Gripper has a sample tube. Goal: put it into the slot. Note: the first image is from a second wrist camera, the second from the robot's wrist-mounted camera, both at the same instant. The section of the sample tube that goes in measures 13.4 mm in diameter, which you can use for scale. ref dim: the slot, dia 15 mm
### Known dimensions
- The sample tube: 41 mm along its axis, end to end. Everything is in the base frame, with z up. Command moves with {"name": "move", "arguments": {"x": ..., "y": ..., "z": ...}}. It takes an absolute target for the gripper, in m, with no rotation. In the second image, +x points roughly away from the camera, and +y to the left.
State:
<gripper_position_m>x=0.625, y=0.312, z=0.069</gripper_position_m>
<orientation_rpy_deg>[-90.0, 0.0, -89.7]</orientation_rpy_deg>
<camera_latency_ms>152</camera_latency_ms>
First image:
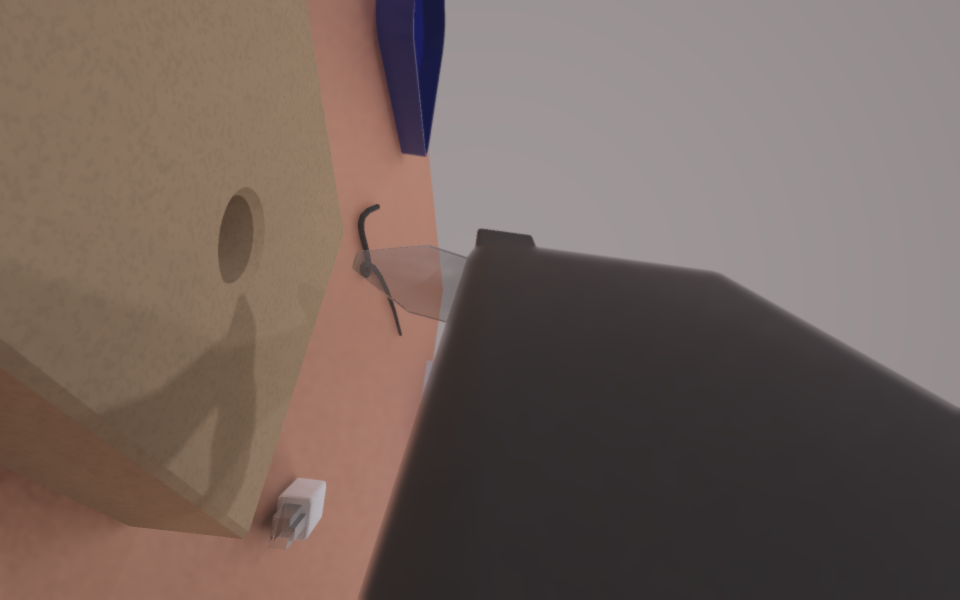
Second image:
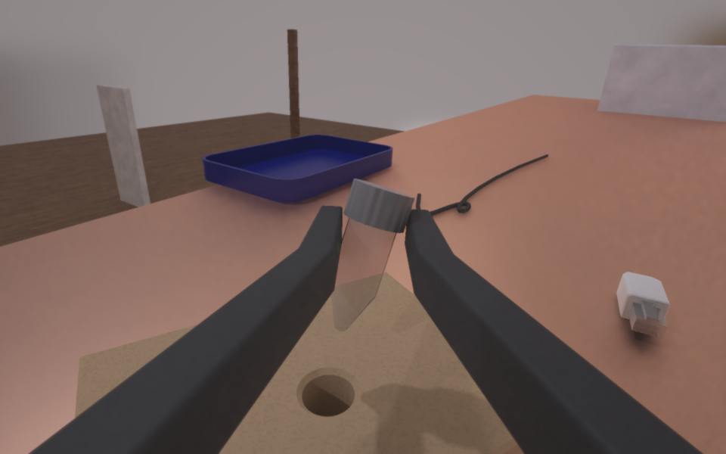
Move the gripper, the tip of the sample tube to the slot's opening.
{"name": "move", "arguments": {"x": 0.620, "y": 0.315, "z": 0.051}}
